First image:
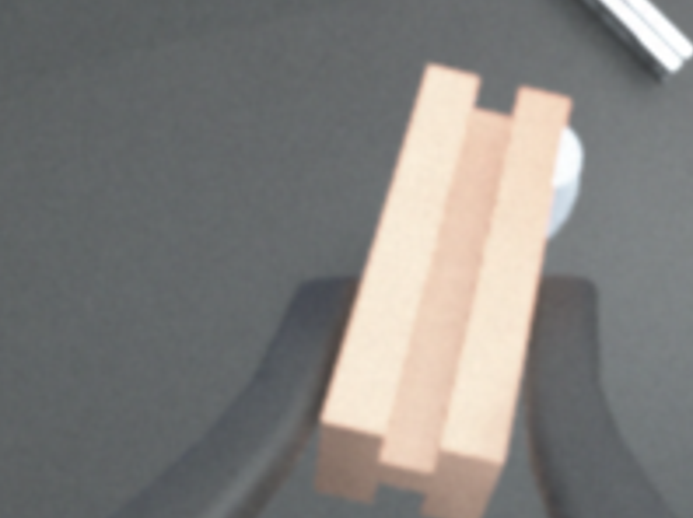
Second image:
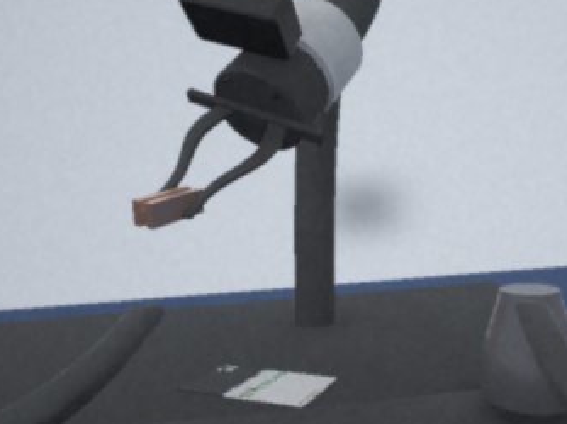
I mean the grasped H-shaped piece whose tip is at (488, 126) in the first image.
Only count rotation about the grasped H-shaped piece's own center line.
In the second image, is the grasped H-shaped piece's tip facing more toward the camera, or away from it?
Toward
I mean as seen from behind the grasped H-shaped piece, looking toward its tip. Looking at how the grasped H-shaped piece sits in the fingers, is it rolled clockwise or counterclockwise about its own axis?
Clockwise
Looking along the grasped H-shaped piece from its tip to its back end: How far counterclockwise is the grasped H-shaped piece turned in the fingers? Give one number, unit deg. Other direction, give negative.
+13
